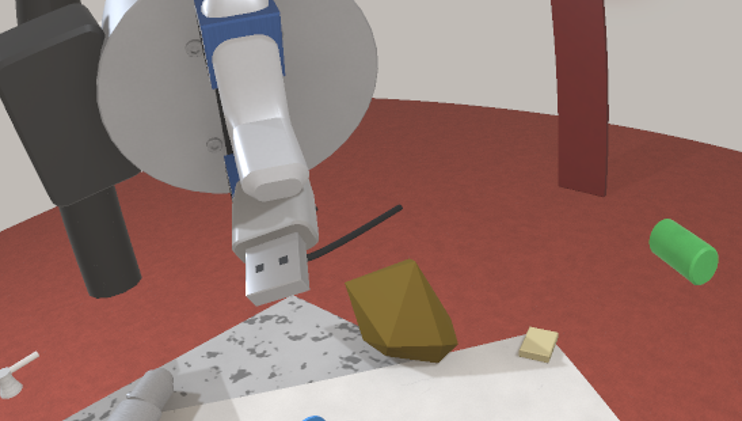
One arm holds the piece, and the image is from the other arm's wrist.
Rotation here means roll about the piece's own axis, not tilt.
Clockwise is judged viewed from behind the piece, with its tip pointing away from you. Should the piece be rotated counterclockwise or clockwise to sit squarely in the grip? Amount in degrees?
22.1 deg counterclockwise
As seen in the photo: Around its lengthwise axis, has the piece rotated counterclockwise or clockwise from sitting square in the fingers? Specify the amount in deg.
22.1 deg counterclockwise
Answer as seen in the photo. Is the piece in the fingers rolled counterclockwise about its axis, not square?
yes
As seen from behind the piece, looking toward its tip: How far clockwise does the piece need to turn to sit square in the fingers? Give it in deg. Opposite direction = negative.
-22.1
